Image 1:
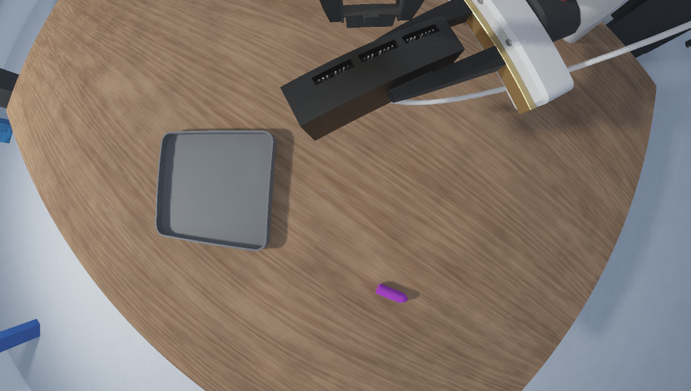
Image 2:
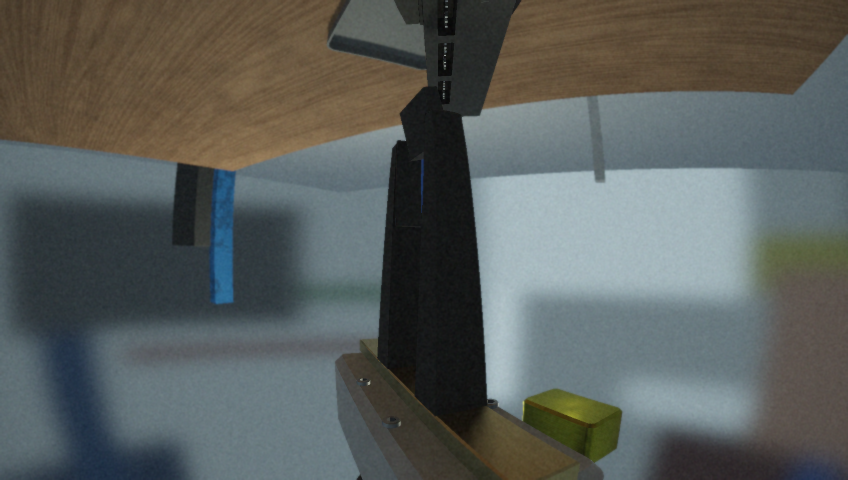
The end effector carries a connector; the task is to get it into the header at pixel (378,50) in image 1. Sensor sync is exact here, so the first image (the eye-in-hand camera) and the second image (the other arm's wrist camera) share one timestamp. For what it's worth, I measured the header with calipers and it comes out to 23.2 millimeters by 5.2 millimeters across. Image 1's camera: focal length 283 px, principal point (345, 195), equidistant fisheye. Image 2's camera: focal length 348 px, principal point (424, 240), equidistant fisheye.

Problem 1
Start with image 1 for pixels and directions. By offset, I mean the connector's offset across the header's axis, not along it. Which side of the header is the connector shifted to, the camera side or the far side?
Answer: The far side, 8.3 mm.
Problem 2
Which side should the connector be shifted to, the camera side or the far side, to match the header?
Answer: The camera side, 8.3 mm.
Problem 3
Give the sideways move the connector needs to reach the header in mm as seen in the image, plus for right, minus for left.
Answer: +6.8 mm
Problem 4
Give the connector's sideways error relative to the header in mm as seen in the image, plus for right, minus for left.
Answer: -6.8 mm
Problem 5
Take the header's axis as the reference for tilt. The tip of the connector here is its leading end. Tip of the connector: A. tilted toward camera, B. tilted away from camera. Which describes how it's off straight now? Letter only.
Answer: B
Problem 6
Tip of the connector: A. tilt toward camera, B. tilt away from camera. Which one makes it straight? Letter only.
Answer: A
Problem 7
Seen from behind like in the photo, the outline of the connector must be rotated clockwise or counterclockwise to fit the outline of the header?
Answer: counterclockwise
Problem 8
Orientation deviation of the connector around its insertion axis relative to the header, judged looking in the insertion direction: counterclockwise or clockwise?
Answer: clockwise
